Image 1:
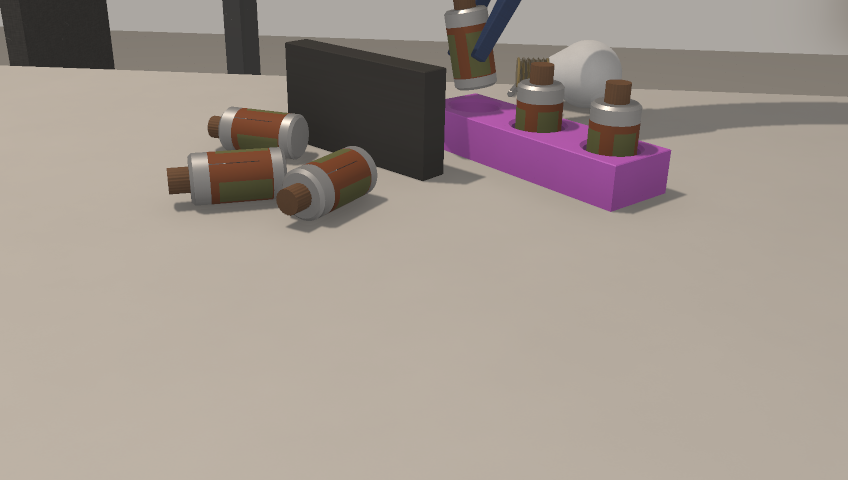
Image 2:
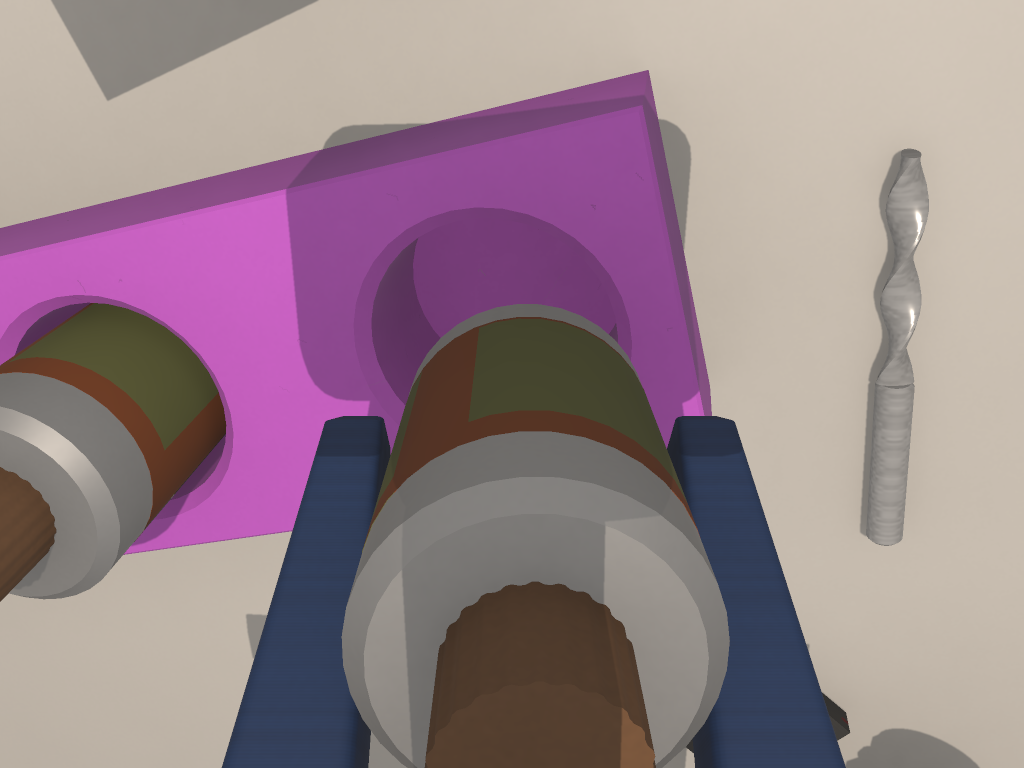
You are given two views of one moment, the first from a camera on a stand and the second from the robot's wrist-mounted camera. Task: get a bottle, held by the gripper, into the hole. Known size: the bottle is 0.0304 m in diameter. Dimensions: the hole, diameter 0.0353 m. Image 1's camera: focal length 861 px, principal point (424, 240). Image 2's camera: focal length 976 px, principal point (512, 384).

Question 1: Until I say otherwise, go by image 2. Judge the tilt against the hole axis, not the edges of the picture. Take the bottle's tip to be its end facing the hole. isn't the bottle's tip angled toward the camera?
no

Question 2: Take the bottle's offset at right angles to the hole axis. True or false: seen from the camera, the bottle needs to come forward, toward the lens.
True

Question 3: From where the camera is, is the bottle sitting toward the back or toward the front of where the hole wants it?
back

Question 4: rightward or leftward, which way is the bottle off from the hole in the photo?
rightward

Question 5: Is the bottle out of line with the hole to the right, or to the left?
right

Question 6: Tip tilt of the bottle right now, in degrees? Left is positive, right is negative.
+6°
